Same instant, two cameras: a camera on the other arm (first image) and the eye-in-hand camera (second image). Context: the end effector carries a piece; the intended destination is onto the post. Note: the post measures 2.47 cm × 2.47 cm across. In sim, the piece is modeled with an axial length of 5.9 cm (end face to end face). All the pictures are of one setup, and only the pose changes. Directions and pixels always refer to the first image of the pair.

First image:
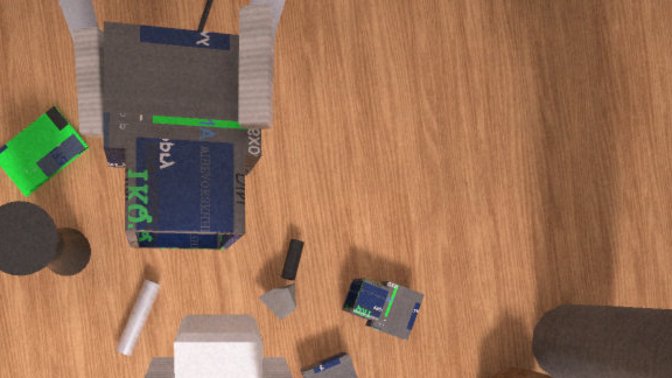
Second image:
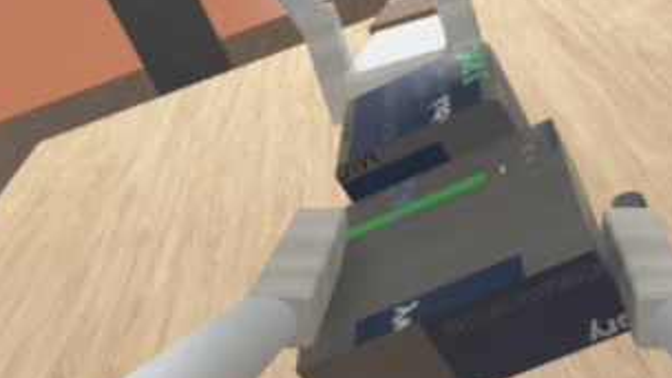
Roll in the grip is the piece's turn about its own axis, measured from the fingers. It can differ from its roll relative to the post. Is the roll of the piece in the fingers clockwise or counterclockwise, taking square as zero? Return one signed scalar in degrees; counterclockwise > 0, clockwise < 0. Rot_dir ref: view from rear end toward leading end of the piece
25

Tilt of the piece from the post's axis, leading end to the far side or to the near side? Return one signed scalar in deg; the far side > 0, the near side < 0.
-14

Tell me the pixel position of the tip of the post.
(218, 323)

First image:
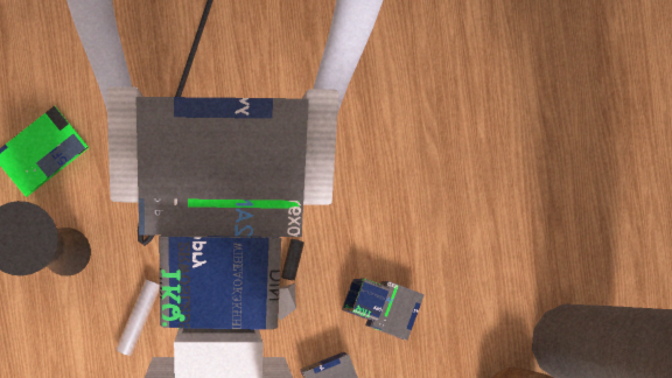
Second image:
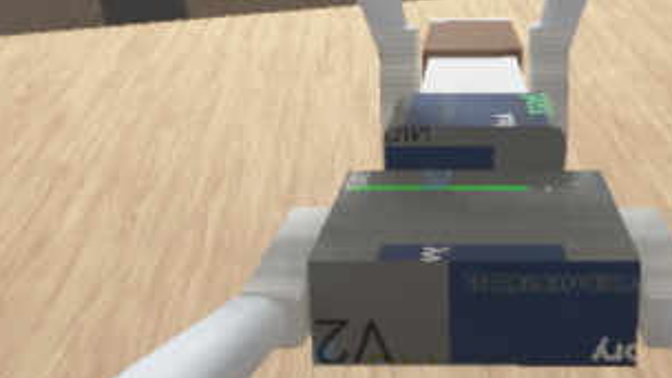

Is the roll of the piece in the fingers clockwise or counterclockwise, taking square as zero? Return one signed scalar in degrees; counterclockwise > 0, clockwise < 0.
0

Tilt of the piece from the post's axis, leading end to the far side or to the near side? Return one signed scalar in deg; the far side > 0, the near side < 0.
-1

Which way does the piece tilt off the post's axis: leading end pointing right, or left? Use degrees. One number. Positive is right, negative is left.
-1

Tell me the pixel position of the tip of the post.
(218, 323)

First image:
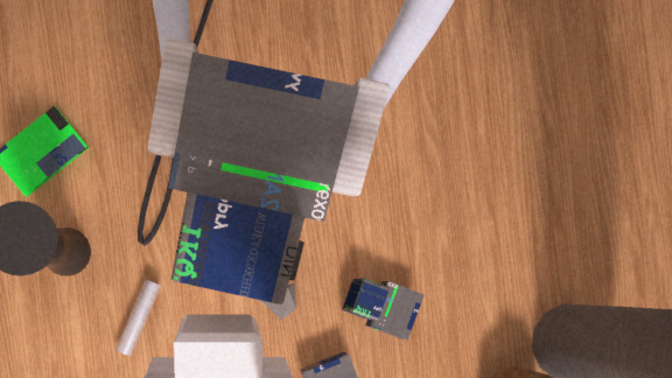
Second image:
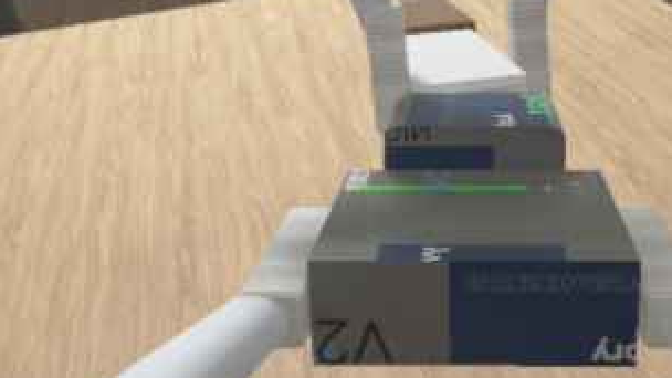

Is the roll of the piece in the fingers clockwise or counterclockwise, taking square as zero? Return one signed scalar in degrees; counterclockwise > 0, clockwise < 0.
0

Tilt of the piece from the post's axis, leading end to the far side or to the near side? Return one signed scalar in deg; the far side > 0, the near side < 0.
0

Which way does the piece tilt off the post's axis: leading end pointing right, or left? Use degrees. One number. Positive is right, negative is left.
-12

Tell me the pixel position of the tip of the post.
(218, 323)

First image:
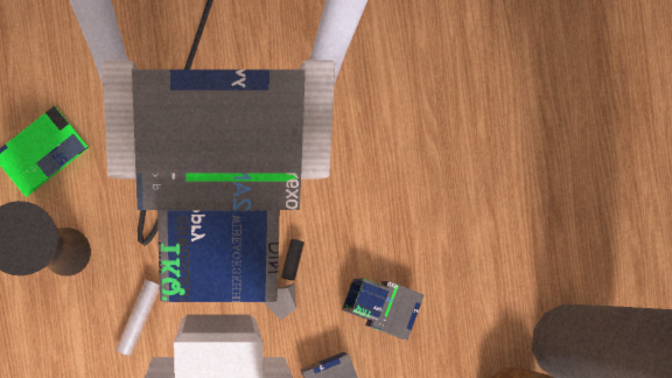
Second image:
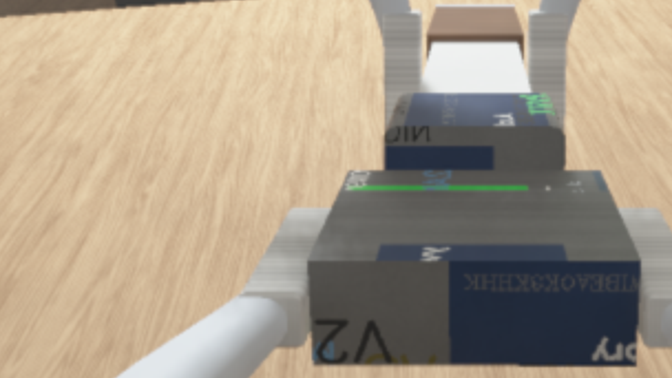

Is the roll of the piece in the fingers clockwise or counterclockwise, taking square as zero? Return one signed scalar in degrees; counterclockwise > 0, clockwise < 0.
0

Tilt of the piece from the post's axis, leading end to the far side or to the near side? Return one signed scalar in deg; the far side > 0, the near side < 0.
0

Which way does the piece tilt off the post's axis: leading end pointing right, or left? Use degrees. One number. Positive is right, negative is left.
0

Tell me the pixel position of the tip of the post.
(218, 323)

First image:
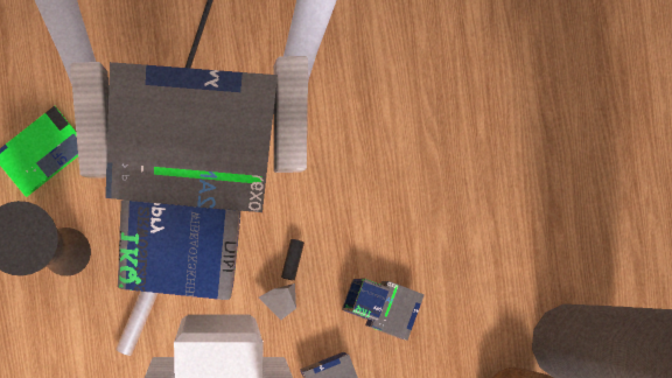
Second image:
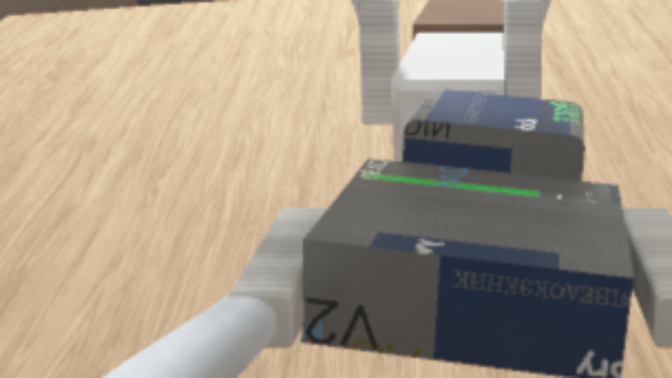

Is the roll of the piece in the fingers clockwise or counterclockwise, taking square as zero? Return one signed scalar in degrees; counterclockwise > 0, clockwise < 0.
-4

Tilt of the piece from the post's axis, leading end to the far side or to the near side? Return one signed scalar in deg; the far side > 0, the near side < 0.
1

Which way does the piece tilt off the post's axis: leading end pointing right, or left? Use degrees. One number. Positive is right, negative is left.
-5

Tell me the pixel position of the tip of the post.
(218, 323)
